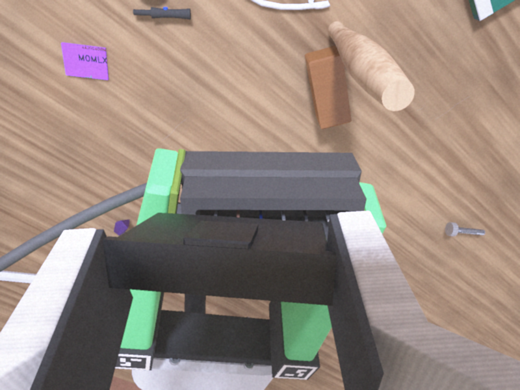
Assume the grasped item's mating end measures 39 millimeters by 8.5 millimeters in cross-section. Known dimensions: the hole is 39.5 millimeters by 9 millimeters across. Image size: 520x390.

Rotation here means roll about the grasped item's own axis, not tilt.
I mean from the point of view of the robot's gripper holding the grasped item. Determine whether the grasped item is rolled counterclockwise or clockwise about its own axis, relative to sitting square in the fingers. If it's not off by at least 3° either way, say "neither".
Clockwise
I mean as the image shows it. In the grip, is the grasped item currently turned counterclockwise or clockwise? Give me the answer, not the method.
Clockwise
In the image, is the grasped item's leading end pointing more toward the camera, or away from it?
Away
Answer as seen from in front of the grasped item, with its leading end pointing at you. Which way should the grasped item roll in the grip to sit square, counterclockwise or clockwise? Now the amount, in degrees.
Clockwise, 6°
